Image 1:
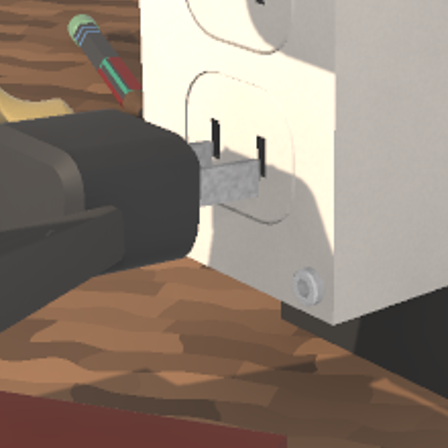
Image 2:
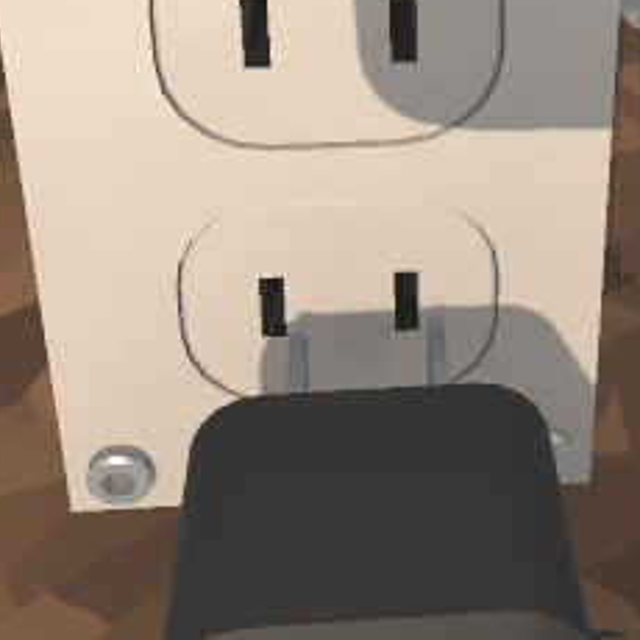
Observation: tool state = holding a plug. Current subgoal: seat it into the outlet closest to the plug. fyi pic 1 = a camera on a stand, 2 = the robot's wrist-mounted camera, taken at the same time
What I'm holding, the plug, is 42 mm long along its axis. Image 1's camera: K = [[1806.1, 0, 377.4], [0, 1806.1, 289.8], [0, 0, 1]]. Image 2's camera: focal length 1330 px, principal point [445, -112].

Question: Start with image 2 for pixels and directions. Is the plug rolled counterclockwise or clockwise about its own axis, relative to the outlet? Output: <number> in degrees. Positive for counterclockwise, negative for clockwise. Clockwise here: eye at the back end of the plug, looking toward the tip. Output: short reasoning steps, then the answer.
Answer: Across its tip, its midline runs from [291, 347] to [442, 339]
Matched to the outlet, that would run from [291, 347] to [442, 339]
So it's rolled about 0°
Answer: 0
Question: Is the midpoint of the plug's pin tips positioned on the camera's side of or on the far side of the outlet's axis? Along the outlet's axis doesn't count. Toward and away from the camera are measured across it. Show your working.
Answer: Image 2: tip at [367, 343], outlet at [339, 304]
Image 1: tip at [234, 167], outlet at [238, 147]
Let g be the gap along the axis, d the offset away from image 2's camera, and s the offset to the right in image 2
s ≈ 2.5 mm
In image 2 it looks 3.6 mm out along the axis: 0.66 g + 0.75 d - 0.01 s = 3.6
In image 1 it looks 3.1 mm across the axis (down is positive): 0.92 d + 0.4 s = 3.1
Solving: g = 2.9 mm, d = 2.3 mm
Answer: far side
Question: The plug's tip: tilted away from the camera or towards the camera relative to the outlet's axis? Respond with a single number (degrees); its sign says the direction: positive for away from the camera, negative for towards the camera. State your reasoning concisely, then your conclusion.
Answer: If it were straight, the plug would be seen about 43° from end-on
It's seen about 38° from end-on
Its back end leans 43 - 38 = 5° towards the camera, so its tip points away from the camera
Answer: 5
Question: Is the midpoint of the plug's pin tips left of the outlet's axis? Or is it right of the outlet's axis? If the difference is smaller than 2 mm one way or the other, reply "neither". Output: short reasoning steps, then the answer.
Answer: Tip at [367, 343], outlet at [339, 304]
Gap along the axis ≈ 2.8 mm
Pushed straight in, it lands at [366, 322]
Its miss has a component of 26.5 px right
Scale that way ≈ 10.5 px/mm
Offset = 26.5 / 10.5 = 2.5 mm
Answer: right
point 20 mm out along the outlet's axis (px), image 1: [142, 172]
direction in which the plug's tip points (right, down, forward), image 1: [0.73, -0.18, 0.66]
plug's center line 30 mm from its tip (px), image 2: [375, 611]
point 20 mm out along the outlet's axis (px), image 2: [339, 473]
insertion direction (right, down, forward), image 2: [-0.07, -0.40, 0.91]
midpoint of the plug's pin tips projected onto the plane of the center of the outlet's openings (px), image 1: [247, 164]
